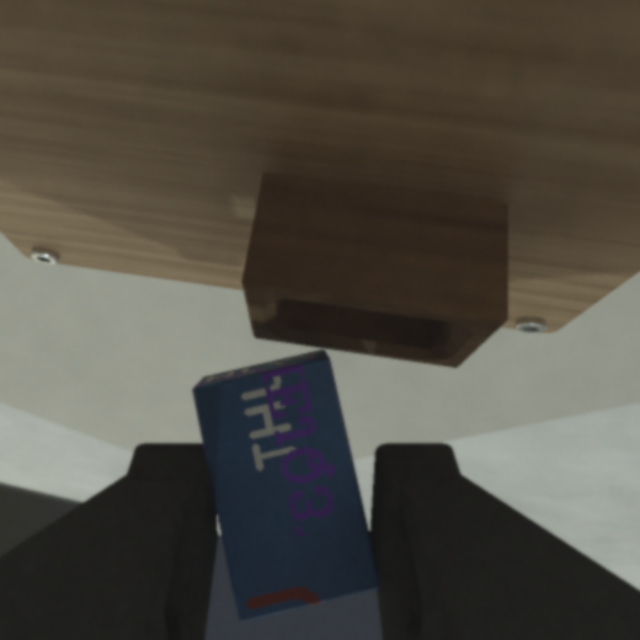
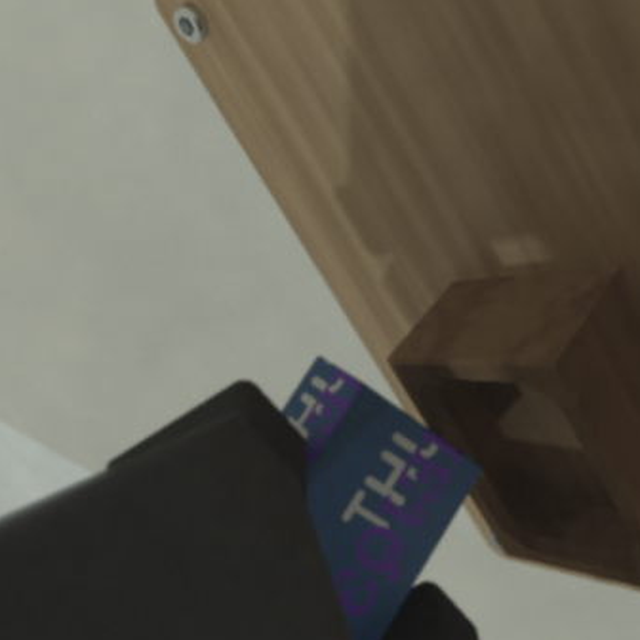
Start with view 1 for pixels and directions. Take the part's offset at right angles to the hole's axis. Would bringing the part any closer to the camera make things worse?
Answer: No
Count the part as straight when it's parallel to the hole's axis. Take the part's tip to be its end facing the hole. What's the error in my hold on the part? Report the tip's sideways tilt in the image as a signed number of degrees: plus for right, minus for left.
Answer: -20.8°
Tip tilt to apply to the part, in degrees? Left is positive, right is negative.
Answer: -20.8°
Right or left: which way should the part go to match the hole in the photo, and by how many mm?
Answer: Right, 11 mm
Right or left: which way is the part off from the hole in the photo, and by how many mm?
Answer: Left, 11 mm
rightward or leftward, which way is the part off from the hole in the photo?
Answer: leftward
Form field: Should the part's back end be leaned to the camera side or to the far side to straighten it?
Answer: The back end should be leaned 20.4° to the camera side.
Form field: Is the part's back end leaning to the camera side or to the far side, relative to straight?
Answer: The back end leans 20.4° to the far side.
